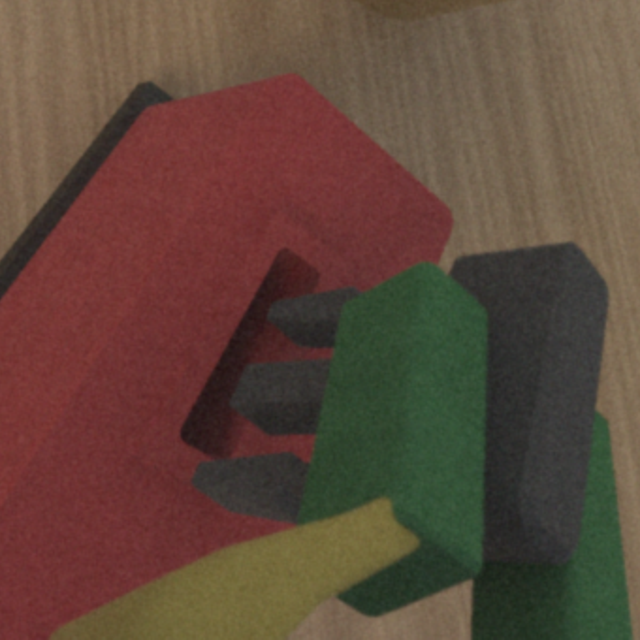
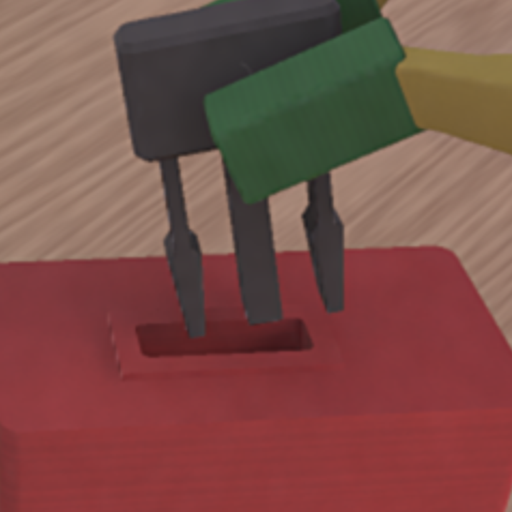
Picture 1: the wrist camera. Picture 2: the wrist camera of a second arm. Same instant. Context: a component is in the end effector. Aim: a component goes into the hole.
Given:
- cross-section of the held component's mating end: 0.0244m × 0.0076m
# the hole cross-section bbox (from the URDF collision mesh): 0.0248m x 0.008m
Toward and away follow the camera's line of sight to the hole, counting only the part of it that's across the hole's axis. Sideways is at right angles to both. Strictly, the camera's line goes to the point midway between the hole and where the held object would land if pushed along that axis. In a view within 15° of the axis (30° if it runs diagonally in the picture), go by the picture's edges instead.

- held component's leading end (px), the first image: (254, 400)
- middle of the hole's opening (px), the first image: (255, 348)
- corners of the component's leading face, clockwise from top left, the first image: (273, 300), (307, 331), (232, 513), (189, 483)
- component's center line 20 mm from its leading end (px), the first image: (383, 394)
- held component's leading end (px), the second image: (262, 311)
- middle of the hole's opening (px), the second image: (224, 337)
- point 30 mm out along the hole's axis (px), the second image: (245, 152)
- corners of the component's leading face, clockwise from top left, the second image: (183, 312), (333, 285), (344, 310), (189, 338)
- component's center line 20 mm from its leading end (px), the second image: (245, 185)
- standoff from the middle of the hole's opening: 3.3 mm
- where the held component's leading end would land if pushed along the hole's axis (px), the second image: (259, 330)
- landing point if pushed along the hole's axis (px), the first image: (240, 396)
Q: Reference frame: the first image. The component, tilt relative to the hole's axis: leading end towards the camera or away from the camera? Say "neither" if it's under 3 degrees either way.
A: towards
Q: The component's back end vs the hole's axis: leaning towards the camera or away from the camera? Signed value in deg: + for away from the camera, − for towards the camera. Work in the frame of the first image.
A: 10
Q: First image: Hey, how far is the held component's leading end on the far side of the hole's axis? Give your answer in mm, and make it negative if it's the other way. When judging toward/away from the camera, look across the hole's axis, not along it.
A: -0.3
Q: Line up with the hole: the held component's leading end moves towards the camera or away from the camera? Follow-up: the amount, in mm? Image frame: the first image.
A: 0.3 mm away
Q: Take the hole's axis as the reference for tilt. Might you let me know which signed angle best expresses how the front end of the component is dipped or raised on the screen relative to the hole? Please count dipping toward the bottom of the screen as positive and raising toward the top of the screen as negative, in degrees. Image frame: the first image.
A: +9°
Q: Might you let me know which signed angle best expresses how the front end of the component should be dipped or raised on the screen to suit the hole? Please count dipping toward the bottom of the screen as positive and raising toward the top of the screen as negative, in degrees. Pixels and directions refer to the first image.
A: -9°
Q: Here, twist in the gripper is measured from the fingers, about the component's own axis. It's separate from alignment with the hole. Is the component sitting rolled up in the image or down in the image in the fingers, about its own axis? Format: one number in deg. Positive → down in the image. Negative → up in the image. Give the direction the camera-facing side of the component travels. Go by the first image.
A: 1
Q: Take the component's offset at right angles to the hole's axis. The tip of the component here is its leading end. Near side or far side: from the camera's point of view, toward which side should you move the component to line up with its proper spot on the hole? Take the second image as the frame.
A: Near side
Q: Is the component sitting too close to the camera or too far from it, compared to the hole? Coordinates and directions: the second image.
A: Too far
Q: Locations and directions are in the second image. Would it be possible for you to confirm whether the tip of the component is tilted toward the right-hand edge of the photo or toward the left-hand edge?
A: It is tilted toward the right-hand edge.
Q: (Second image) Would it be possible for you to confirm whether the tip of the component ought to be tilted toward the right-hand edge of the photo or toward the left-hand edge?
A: It ought to be tilted toward the left-hand edge.
